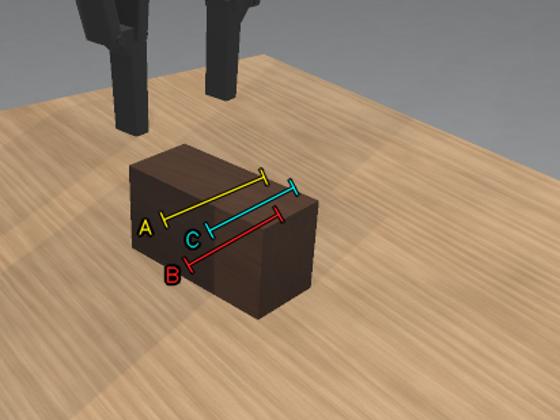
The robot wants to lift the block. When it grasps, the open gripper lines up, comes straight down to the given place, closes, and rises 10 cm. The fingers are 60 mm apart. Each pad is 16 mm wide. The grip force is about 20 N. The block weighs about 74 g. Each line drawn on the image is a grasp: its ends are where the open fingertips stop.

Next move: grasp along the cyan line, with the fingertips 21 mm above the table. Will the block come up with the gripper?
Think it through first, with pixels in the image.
Open fingertips: (209, 230) and (293, 187)
Way in: a finger hits the block at (223, 192).
Answer: No.
